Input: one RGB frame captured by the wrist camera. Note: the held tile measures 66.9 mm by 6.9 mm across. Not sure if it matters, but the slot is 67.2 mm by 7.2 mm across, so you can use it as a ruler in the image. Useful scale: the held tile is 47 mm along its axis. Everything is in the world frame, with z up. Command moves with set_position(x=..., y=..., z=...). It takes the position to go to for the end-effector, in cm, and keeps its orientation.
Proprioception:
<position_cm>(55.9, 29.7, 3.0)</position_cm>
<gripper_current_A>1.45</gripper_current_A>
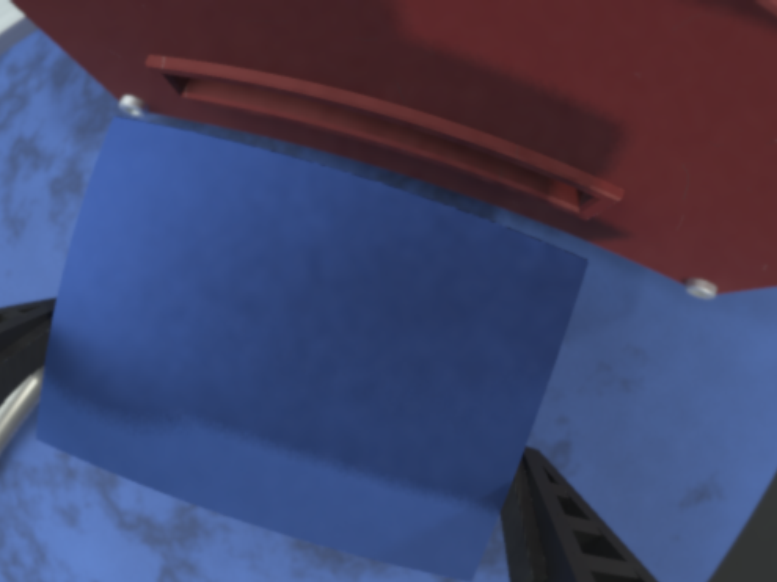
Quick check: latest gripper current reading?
1.45 A
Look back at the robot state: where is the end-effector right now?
(55.9, 29.7, 3.0)
